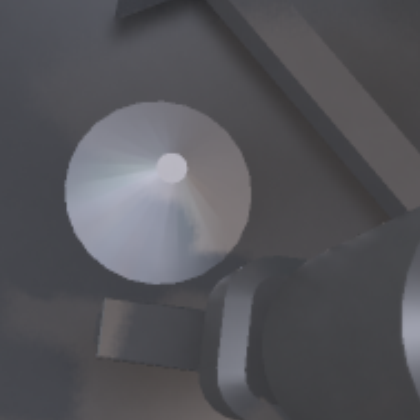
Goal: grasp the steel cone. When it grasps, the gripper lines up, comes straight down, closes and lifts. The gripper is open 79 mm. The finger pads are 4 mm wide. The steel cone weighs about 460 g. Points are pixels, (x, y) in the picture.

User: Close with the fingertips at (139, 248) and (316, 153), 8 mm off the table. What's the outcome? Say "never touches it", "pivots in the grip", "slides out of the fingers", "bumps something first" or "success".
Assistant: bumps something first
